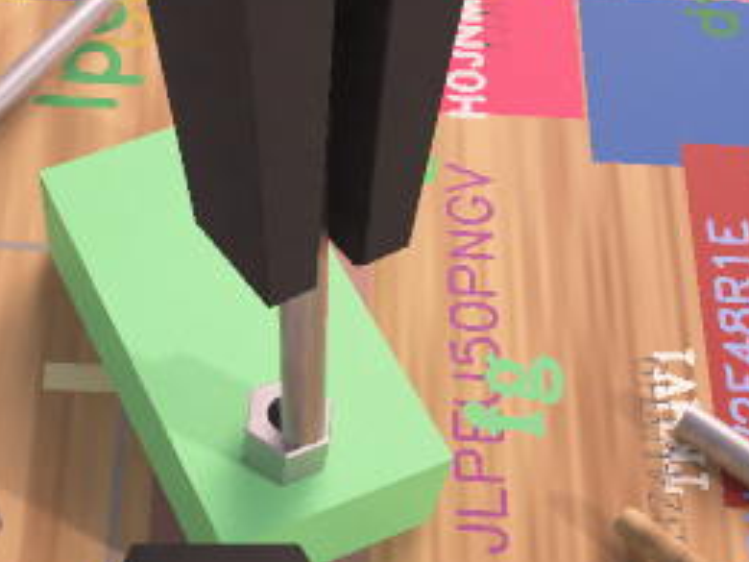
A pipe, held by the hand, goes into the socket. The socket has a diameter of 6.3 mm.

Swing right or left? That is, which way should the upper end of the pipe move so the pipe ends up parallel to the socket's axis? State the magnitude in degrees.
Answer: 7° right

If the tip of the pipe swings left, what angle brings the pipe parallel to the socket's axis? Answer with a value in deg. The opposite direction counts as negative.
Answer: 7

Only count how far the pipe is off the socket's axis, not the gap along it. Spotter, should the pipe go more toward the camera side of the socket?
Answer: No

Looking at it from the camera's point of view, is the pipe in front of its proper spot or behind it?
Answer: front

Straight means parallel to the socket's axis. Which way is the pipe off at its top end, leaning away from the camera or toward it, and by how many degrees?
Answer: Away from the camera, 10°

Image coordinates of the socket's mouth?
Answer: (290, 414)

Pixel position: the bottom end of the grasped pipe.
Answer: (303, 429)

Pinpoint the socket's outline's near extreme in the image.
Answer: (286, 433)

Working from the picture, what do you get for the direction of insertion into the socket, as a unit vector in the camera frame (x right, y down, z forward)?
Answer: [-0.01, 0.43, 0.90]

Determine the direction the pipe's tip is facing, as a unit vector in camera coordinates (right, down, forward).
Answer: [0.07, 0.60, 0.80]

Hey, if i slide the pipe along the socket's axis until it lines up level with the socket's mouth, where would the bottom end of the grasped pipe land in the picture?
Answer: (303, 431)
